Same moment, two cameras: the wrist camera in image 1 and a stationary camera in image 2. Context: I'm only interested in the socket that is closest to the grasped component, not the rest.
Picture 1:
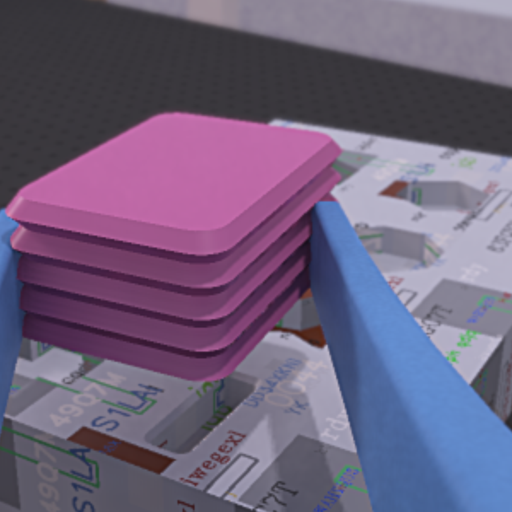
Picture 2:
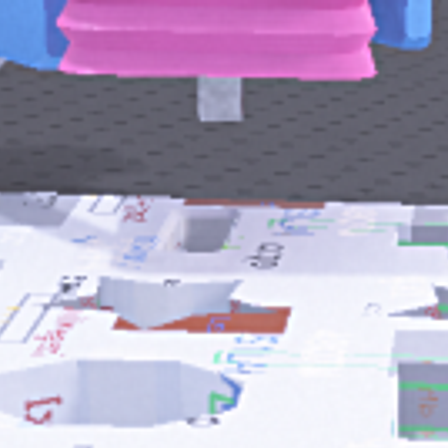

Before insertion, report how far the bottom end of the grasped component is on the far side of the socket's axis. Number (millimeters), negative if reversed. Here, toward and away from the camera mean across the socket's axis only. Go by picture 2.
0

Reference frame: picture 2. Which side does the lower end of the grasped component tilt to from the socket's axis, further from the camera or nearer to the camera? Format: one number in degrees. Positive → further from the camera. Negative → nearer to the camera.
0

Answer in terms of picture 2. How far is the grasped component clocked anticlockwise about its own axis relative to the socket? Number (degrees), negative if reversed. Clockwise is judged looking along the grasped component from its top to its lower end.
+5

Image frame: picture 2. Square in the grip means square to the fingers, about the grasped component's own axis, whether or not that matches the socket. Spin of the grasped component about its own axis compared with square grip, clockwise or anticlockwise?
clockwise

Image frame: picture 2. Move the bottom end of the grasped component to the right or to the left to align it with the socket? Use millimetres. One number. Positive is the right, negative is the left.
-3

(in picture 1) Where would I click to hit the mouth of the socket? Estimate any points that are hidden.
[205, 408]

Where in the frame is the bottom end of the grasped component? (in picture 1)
[188, 326]

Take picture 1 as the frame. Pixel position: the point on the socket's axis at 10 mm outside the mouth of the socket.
[205, 357]

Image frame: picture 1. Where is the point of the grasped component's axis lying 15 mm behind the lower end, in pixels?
[186, 243]

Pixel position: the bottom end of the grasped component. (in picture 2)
[222, 106]

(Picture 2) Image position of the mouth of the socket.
[197, 228]

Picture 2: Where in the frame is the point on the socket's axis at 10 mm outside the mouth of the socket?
[195, 145]

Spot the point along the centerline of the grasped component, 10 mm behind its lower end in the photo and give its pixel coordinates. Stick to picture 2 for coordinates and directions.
[220, 19]

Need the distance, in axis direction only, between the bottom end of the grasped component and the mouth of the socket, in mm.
15

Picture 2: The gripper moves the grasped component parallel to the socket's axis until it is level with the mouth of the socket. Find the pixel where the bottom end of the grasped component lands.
[225, 229]

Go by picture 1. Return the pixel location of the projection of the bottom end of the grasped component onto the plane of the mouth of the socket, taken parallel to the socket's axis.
[189, 403]
